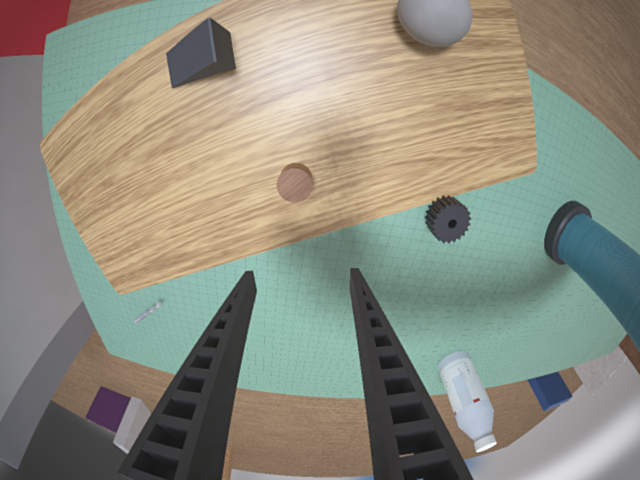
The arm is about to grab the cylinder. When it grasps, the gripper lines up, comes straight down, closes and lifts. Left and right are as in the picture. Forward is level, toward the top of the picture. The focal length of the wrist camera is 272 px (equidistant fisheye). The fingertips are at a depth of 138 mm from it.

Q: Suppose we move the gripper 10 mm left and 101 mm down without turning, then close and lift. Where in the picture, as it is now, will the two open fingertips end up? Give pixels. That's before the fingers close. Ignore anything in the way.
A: [266, 208] and [324, 205]

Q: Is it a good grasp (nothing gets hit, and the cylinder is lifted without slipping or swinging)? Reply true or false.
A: false

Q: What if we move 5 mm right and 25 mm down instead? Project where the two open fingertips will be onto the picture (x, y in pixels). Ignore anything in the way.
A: [270, 255] and [353, 253]

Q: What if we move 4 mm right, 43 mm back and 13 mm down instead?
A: [274, 321] and [349, 319]

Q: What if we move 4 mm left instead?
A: [248, 280] and [342, 278]

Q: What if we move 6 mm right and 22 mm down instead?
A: [271, 258] and [355, 255]

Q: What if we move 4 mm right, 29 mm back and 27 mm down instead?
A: [273, 291] and [348, 289]

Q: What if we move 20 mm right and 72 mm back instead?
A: [300, 363] and [371, 359]

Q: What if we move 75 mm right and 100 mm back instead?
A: [374, 381] and [433, 373]

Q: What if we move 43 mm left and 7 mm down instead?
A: [187, 271] and [268, 271]
